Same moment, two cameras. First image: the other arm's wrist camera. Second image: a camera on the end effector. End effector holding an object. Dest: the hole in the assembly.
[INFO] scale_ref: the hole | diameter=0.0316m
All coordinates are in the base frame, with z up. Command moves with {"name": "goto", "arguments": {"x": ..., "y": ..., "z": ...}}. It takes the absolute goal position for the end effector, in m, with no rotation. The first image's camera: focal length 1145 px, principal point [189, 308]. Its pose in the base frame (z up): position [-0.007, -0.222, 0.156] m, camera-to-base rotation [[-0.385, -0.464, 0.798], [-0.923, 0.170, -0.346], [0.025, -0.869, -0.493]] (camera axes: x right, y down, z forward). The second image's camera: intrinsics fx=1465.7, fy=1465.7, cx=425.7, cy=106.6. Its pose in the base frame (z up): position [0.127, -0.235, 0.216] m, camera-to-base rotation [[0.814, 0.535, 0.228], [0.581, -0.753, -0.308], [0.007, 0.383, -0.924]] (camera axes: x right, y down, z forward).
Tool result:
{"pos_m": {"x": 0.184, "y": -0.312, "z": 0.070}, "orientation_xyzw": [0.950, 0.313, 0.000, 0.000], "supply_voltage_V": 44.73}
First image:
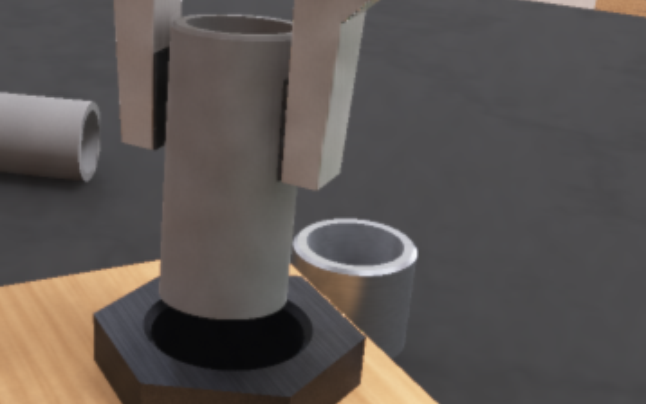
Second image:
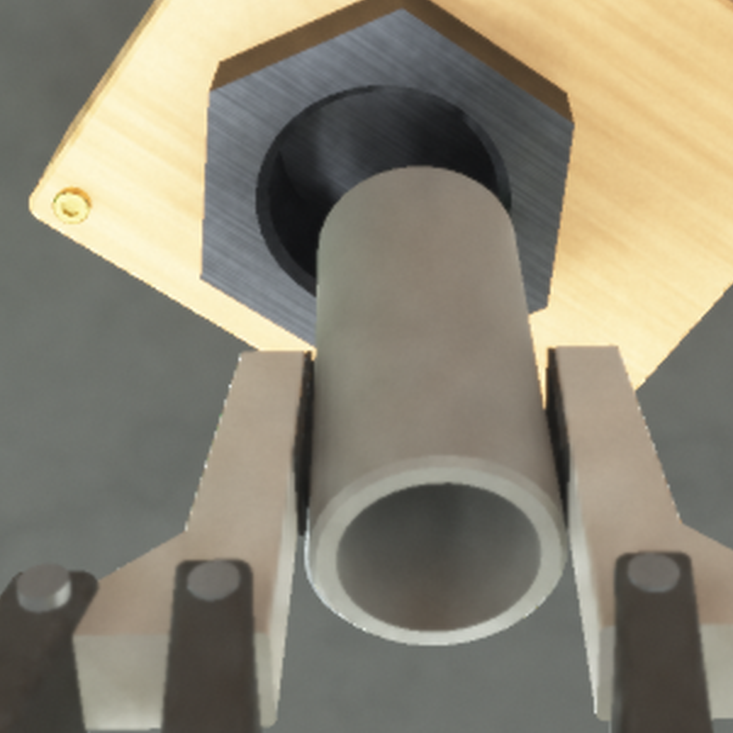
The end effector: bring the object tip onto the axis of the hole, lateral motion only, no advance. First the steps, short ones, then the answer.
Now at {"x": 0.184, "y": -0.312, "z": 0.070}
Move by {"x": -0.007, "y": 0.002, "z": 0.000}
x: 0.184 - 0.007 = 0.177
y: -0.312 + 0.002 = -0.310
z: 0.070 + 0.000 = 0.070
=> {"name": "goto", "arguments": {"x": 0.177, "y": -0.310, "z": 0.070}}

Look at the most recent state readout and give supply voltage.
44.73 V
